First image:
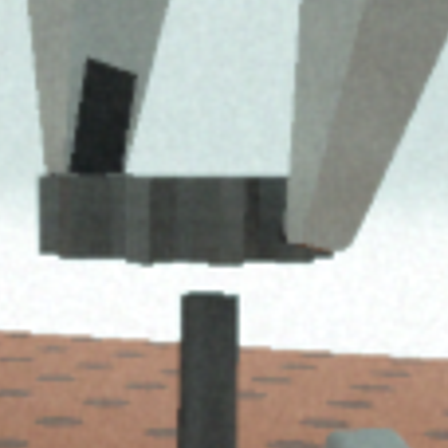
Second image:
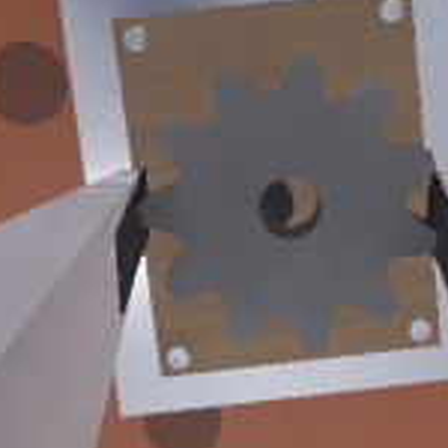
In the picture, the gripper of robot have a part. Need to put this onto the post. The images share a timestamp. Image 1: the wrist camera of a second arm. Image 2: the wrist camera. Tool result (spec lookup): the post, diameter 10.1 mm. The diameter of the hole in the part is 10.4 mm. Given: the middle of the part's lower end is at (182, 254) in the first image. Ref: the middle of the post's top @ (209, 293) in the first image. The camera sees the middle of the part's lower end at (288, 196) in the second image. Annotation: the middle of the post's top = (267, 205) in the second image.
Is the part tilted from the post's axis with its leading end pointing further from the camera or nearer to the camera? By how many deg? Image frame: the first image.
1 degree further
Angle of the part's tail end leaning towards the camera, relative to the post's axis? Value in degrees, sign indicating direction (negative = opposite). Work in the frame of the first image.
+1
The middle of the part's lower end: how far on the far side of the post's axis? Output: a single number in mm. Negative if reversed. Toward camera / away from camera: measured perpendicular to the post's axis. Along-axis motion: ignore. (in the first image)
+0.5
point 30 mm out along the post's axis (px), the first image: (212, 114)
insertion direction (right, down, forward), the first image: [0.00, 1.00, 0.09]
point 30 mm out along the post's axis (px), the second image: (270, 238)
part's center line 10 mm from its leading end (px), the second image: (289, 205)
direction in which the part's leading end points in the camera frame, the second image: [0.00, -0.16, 0.99]
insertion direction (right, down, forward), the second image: [-0.02, -0.17, 0.99]
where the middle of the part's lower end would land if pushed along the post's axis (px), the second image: (287, 190)
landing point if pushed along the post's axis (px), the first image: (181, 293)
